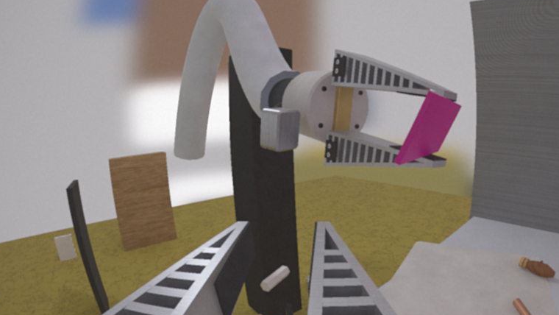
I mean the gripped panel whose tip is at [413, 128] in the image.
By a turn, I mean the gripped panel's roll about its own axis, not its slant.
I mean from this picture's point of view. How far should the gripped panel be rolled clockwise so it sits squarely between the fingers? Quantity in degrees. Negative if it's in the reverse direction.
-17.9
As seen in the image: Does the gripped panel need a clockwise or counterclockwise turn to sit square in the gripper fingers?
counterclockwise
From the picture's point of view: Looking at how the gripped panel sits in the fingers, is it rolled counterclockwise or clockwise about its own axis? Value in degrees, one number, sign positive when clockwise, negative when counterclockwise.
17.9
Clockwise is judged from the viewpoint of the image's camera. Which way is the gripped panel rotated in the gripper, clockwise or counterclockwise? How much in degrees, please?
clockwise, 17.9°
